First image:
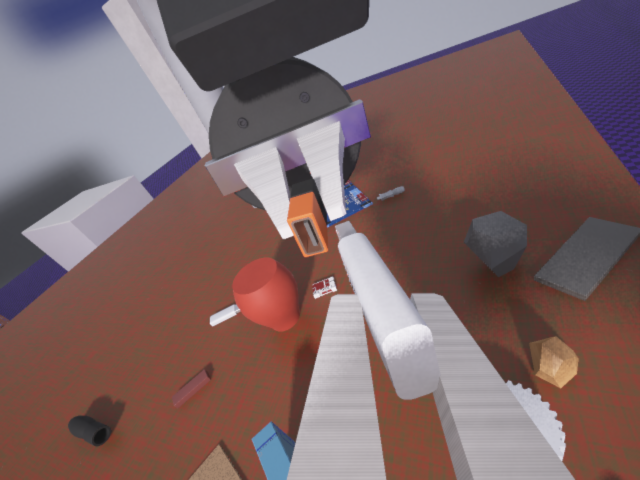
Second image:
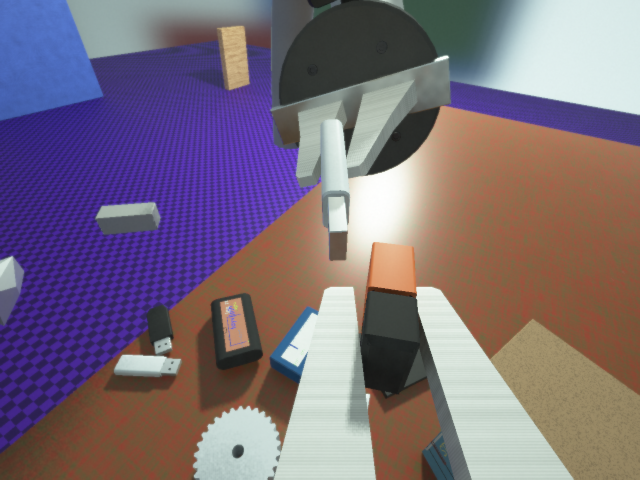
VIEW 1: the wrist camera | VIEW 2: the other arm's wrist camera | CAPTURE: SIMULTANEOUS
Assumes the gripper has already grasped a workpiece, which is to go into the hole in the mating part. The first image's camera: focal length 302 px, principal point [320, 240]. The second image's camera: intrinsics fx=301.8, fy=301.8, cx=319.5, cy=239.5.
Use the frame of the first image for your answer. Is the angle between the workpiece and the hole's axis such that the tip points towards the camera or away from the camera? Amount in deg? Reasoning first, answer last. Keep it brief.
Tip at [347, 241]
30 mm back along its center line: [378, 299]
If it were straight, that would be at [357, 327]
The difference has a component of 23.1 px towards the camera
At about 3.08 px/mm, that's 23.1 / 3.08 = 7.5 mm
Its rear end leans asin(7.5 / 30) = 14° that way, so its tip points away from the camera
Answer: away, 14°
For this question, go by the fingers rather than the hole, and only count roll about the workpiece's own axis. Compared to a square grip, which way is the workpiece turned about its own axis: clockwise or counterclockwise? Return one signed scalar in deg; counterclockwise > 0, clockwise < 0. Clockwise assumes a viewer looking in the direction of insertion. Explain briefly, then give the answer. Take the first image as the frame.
Across its tip, its midline runs from [340, 243] to [354, 238]
Square in the fingers, that would run from [340, 241] to [355, 240]
So it's rolled about 18° counterclockwise
Answer: 18
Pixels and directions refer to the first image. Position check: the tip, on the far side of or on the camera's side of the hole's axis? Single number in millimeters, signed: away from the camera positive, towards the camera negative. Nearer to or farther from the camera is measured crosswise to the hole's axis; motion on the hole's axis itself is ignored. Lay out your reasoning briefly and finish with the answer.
The first image: tip at [347, 241], hole at [308, 236]
The second image: tip at [338, 247], hole at [387, 270]
Let g be the gap along the axis, d the offset away from the first image's camera, and s the offset to the right in the first image
s ≈ 11.9 mm
In the first image it looks 0.6 mm out along the axis: 0.61 g + 0.79 d - 0.08 s = 0.6
In the second image it looks 4.9 mm out along the axis: 0.7 g - 0.71 d - 0.12 s = 4.9
Solving: g = 6.2 mm, d = -2.8 mm
Answer: -2.8
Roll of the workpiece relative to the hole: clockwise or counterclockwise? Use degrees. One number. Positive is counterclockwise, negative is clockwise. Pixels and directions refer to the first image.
-1
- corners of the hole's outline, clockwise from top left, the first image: [292, 223], [309, 218], [322, 249], [307, 253]
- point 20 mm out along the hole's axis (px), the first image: [305, 283]
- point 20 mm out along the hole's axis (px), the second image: [389, 219]
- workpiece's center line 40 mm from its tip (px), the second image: [332, 151]
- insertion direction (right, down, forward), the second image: [-0.19, 0.62, -0.76]
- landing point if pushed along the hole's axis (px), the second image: [334, 264]
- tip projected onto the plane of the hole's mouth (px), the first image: [346, 228]
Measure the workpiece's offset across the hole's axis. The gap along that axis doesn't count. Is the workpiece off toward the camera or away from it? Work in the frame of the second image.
away
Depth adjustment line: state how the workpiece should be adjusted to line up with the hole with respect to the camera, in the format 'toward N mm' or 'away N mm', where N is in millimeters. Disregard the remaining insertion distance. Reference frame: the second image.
toward 0.7 mm
